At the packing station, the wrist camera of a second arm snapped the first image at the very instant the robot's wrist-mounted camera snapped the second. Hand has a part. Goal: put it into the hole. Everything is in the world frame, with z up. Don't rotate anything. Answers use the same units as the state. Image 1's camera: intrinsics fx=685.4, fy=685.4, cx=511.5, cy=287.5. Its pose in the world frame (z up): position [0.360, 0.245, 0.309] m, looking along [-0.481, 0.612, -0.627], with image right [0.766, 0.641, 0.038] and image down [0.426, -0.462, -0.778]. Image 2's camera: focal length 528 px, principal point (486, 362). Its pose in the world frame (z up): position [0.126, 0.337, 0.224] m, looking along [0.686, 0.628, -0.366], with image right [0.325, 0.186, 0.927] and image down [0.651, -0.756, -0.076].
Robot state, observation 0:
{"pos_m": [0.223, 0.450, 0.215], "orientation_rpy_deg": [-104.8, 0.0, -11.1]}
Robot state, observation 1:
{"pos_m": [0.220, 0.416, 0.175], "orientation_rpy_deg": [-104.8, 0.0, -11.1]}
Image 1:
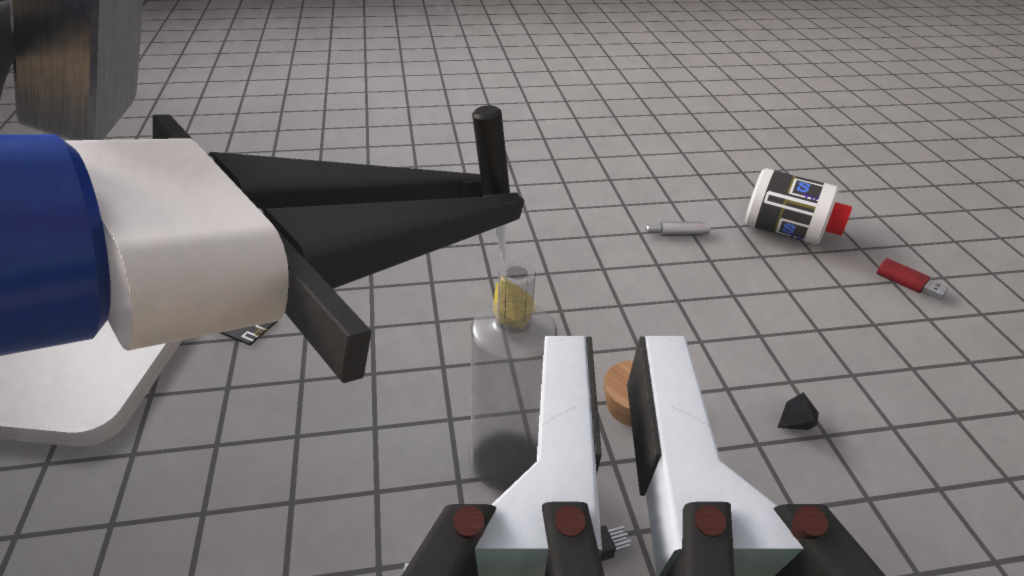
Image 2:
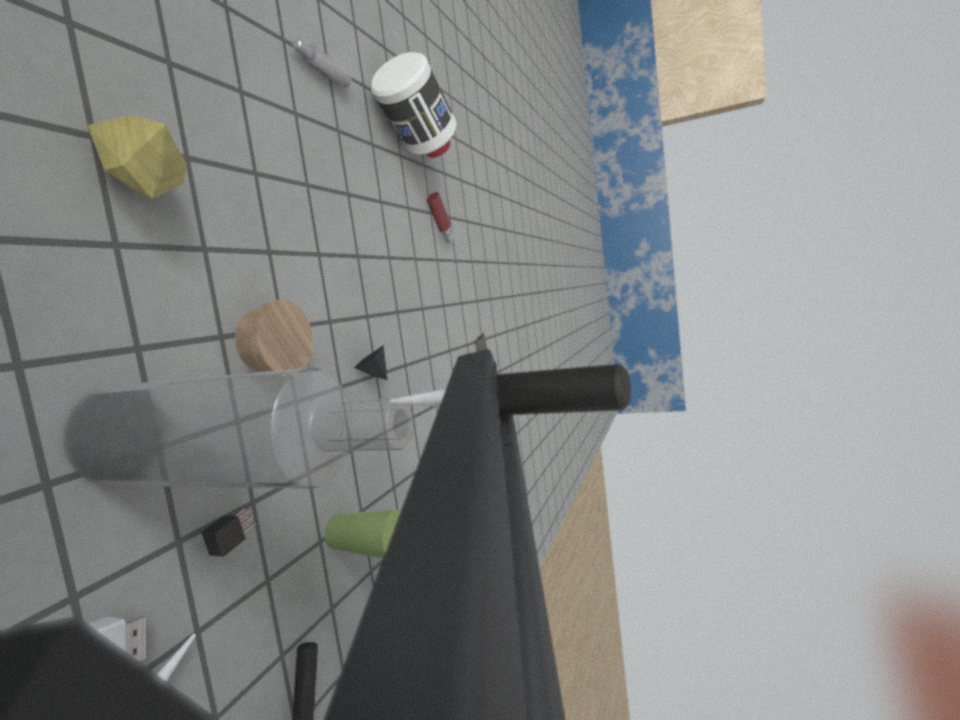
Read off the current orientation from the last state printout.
[-104.8, 0.0, -11.1]
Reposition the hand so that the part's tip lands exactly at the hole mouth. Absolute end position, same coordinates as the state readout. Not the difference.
[0.228, 0.414, 0.175]
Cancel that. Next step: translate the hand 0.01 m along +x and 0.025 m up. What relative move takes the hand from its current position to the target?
[0.010, 0.000, 0.025]
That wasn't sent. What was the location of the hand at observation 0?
[0.223, 0.450, 0.215]
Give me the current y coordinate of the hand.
0.416
